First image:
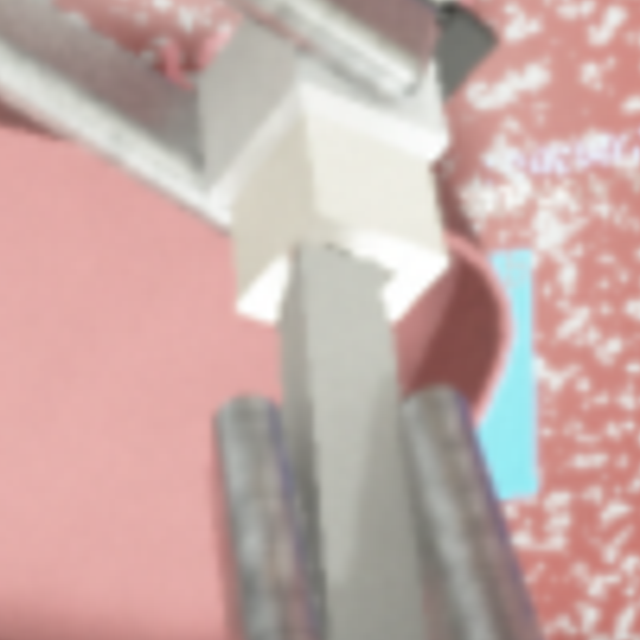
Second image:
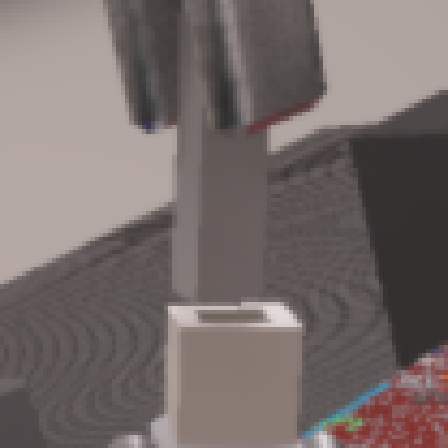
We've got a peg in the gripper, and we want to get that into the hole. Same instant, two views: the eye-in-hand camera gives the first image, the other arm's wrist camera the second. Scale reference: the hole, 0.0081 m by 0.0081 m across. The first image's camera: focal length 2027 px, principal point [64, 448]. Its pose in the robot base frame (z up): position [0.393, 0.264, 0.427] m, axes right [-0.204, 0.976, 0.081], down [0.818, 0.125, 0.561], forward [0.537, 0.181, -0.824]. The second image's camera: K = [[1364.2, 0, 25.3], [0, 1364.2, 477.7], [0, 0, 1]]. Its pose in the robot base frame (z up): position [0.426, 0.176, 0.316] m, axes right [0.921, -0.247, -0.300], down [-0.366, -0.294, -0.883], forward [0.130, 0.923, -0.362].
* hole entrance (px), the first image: [341, 284]
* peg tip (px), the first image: [328, 281]
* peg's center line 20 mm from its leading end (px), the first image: [344, 457]
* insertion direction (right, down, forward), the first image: [-0.01, -0.78, 0.62]
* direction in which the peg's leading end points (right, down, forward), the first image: [0.02, -0.77, 0.64]
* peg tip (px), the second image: [215, 294]
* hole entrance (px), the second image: [232, 315]
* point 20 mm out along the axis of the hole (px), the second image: [240, 136]
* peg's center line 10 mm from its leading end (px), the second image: [219, 203]
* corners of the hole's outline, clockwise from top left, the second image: [193, 309], [262, 308], [274, 322], [201, 322]
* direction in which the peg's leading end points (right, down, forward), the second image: [0.01, 0.94, 0.34]
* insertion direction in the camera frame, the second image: [0.01, 0.95, 0.31]
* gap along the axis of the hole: 3.1 mm
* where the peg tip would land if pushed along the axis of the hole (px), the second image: [214, 321]
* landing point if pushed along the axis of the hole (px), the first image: [325, 256]

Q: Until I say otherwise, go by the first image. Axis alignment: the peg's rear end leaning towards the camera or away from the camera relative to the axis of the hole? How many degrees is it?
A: 2 degrees towards

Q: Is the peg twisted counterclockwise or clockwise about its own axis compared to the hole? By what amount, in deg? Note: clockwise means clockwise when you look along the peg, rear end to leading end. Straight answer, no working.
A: 15 degrees counterclockwise

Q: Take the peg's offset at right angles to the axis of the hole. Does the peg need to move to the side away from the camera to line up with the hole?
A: Yes

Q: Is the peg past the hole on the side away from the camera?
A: No

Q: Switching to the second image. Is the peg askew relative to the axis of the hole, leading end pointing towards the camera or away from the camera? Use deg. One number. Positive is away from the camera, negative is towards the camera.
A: 2
